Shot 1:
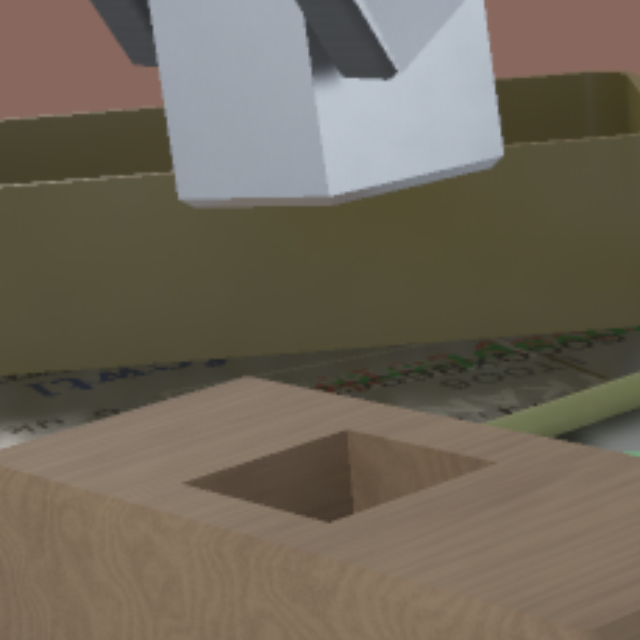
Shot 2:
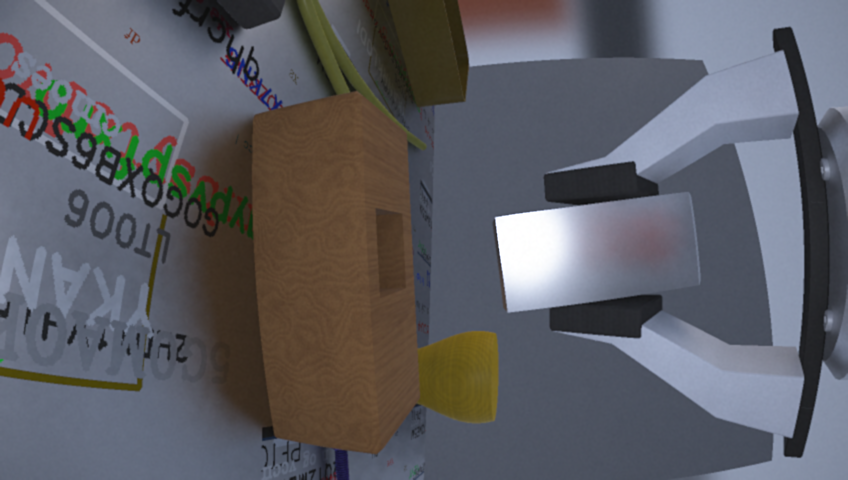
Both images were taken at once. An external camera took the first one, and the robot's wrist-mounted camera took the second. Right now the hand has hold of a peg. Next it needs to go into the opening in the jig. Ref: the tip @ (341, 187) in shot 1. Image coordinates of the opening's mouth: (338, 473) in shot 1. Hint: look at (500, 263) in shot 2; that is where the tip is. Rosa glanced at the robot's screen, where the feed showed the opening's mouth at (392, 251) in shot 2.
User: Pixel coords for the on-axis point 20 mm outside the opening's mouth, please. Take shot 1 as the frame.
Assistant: (324, 311)
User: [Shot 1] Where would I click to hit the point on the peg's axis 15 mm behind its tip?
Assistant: (323, 59)
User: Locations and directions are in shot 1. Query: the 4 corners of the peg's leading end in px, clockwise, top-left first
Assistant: (194, 207), (350, 172), (490, 167), (331, 205)
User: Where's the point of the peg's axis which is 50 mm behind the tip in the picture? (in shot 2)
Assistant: (653, 242)
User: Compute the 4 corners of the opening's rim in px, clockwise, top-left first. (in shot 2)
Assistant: (375, 207), (402, 213), (406, 288), (380, 298)
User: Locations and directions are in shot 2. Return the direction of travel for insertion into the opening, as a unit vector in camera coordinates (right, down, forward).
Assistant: [-0.96, 0.04, 0.26]
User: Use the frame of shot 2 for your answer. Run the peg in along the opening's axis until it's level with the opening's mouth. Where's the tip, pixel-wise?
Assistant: (392, 267)
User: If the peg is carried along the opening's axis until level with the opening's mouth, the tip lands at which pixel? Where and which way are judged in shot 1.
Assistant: (366, 480)
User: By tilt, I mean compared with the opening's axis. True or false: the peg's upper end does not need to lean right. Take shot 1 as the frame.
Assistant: false
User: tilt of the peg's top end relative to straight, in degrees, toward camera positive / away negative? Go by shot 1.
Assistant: -4°
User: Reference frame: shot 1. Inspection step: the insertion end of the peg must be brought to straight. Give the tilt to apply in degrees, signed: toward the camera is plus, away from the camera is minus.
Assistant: -4°
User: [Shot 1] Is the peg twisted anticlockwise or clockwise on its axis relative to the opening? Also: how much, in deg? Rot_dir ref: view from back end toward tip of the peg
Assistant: 0 degrees
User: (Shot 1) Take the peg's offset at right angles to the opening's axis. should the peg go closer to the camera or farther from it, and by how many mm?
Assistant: farther from the camera, 3.9 mm
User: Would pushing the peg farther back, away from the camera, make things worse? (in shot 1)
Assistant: No
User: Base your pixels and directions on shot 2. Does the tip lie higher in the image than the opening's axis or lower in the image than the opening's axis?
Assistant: lower
